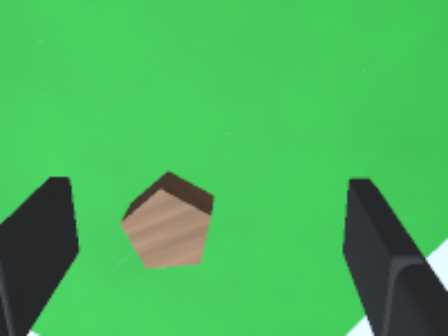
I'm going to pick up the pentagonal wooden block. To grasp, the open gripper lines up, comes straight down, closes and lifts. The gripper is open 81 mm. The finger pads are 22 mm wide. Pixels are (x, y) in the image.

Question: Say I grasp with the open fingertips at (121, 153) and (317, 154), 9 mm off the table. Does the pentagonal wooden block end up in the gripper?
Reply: No.
